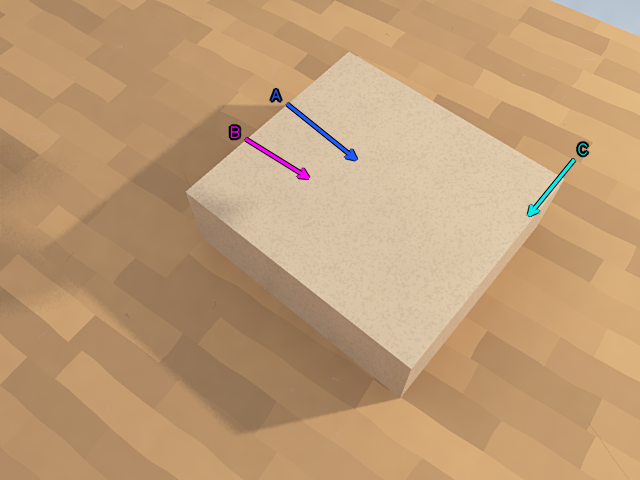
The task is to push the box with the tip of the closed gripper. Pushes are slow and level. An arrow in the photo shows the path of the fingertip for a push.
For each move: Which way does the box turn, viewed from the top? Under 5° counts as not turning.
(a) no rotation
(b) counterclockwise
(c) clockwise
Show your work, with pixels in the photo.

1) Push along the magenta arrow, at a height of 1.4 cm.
Center of mass: [372, 210]
Path: [246, 139] to [307, 177]
The line of the push goes through the center of mass.
That leaves almost no lever to turn it.
Answer: a
